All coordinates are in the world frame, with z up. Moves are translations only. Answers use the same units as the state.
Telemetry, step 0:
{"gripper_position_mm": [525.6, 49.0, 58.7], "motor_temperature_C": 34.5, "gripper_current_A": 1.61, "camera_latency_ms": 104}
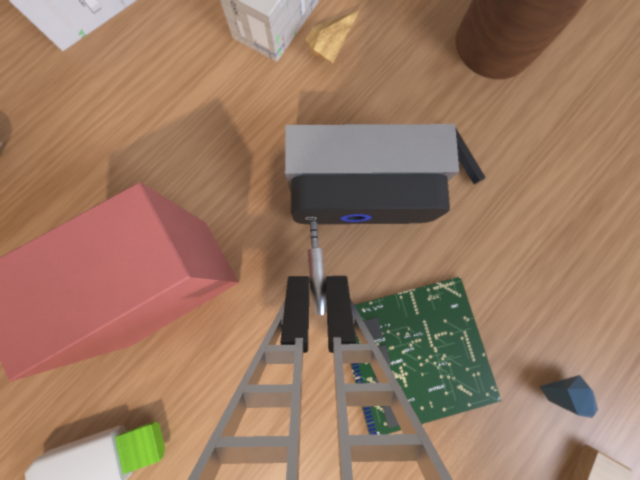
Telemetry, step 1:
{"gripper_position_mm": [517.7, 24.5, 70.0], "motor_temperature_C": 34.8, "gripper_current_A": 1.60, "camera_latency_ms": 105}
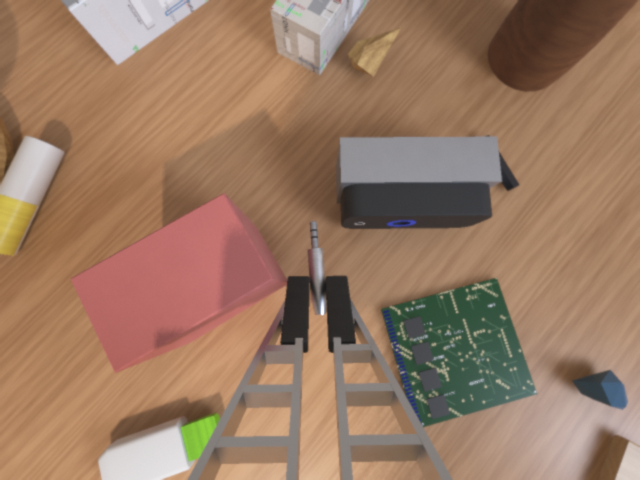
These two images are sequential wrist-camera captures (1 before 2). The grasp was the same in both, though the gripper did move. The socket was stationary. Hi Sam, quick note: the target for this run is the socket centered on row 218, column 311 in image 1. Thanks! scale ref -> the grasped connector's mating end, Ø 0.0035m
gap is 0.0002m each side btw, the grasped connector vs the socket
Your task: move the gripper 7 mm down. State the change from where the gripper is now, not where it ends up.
[0.0, 0.0, -7.0]
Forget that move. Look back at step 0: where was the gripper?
[525.6, 49.0, 58.7]
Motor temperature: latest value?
34.8 C
